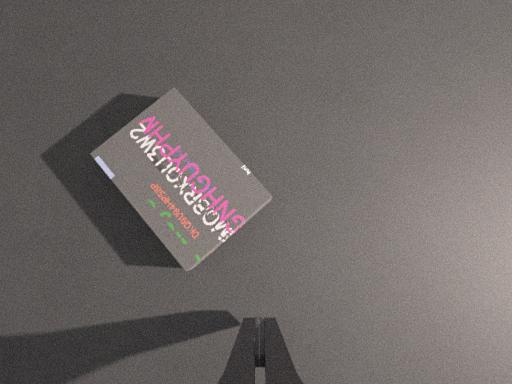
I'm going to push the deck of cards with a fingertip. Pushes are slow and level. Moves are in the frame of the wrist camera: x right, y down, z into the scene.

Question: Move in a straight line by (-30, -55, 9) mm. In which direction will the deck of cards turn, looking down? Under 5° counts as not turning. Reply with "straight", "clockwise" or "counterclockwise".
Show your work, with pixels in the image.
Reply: The push goes from (259, 322) to (205, 219).
In the image, it goes mostly up.
The center of mass is at (183, 177).
The push's line passes through the center of mass.
Pushing up, through the center of mass, slides it with almost no turn.
Answer: straight
